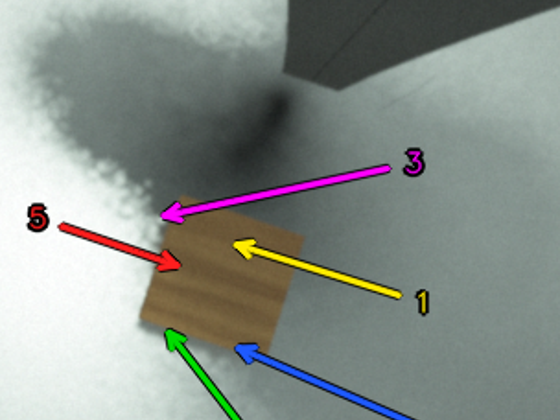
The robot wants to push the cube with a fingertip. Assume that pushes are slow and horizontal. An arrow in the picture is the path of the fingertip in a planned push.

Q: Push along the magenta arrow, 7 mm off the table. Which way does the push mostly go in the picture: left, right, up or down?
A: left

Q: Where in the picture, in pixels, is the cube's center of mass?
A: (216, 279)

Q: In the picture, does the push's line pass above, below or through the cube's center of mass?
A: Above it

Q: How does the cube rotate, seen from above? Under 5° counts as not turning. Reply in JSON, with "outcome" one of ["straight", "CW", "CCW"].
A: {"outcome": "CCW"}
